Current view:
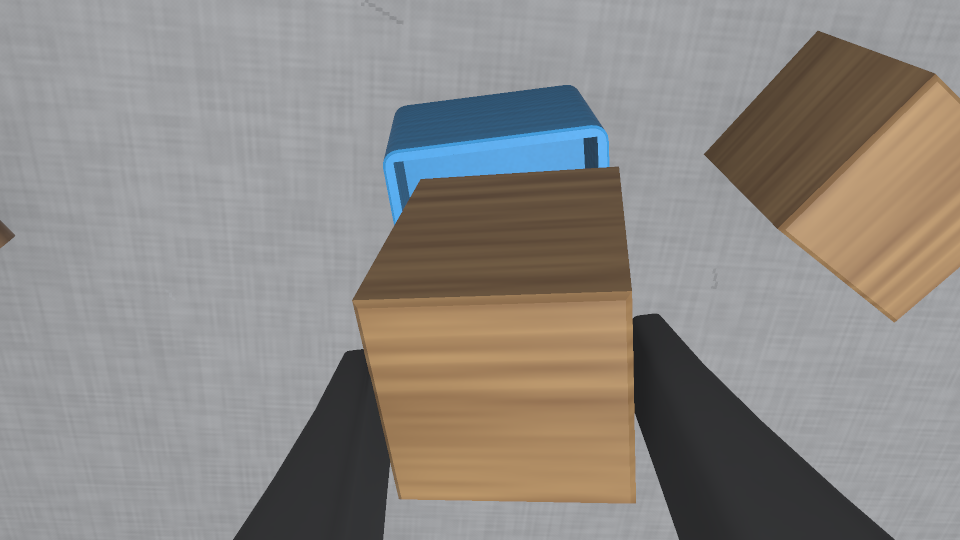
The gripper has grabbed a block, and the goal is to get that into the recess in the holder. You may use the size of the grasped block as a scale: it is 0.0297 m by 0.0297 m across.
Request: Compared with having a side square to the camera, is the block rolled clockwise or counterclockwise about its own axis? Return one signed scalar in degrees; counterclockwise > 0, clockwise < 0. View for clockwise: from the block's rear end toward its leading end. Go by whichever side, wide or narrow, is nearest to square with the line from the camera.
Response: +13.3
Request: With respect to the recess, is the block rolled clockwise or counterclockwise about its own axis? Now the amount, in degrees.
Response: 0.0°
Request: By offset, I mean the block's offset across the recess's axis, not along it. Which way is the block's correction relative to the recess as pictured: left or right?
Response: Left
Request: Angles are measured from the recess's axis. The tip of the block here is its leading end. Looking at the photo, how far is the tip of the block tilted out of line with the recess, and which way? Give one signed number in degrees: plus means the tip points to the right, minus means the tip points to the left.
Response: 10.1°
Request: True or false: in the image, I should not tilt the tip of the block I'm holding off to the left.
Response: False
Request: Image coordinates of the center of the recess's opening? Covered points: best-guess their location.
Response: [505, 241]
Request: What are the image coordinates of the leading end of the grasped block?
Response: [526, 259]
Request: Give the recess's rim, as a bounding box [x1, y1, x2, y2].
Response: [393, 136, 604, 333]
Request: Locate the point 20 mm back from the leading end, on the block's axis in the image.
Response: [514, 328]
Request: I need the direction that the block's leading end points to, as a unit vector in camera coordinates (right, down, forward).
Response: [0.13, -0.48, 0.87]
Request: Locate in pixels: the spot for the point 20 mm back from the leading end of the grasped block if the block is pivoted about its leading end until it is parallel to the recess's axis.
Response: [541, 326]
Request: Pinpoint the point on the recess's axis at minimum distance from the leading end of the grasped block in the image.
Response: [508, 262]
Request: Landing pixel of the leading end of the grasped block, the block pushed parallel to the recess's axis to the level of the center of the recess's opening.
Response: [521, 238]
